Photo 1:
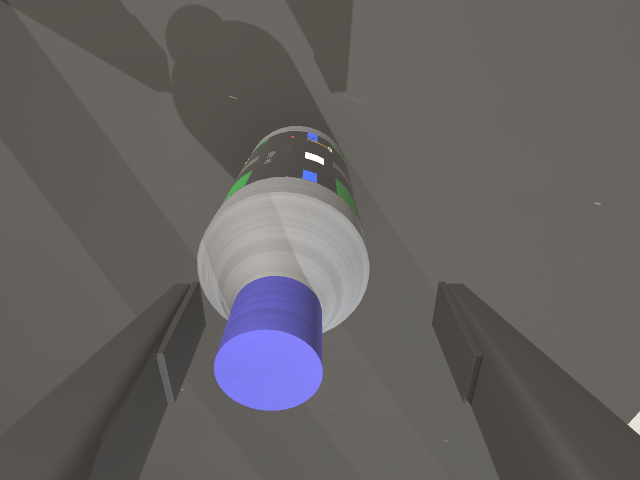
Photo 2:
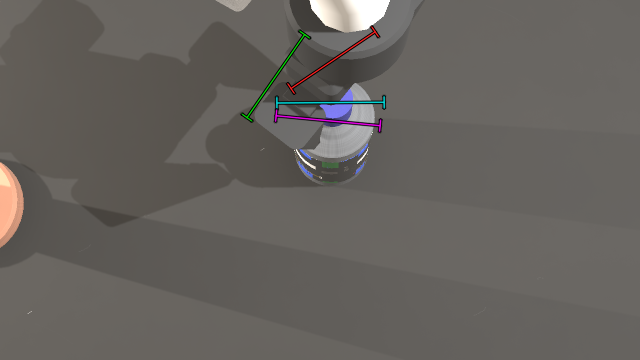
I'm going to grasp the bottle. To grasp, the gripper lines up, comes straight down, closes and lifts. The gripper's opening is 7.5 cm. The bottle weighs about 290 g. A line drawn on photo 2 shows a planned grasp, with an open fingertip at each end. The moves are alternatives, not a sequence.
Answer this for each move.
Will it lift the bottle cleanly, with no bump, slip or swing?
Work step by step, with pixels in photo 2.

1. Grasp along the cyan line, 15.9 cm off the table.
Open fingertips: (276, 103) and (384, 102)
Way in: clear.
The fingers overlap it by 0.5 cm from their tips.
Width at the pads: 2.7 cm
Once gripped, the pads press on it head-on.
Weight: about 290 g
Center of mass: (331, 131), 0.1 cm horizontally from the middle of where it's gripped
The pads can hold that.
Answer: Yes

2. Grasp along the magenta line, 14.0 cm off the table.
Open fingertips: (276, 115) and (380, 125)
Way in: clear.
The fingers overlap it by 2.4 cm from their tips.
Width at the pads: 2.7 cm
Once gripped, the pads press on it about 10° from head-on.
Weight: about 290 g
Center of mass: (331, 131), 0.9 cm horizontally from the middle of where it's gripped
The pads can hold that.
Answer: Yes
